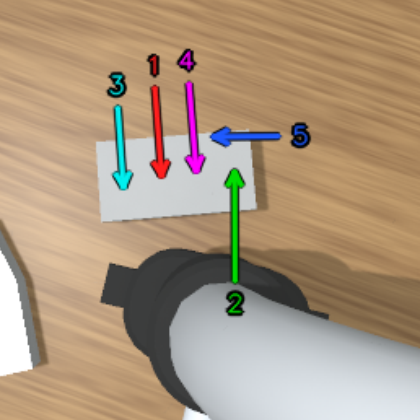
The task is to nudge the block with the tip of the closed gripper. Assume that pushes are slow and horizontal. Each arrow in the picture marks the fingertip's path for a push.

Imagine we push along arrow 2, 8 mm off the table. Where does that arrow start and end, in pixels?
From (235, 281) to (234, 172)

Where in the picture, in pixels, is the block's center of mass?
(176, 177)

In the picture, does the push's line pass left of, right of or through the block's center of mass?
Right of it

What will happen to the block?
It slides, and turns counterclockwise by about 30° (seen from above).
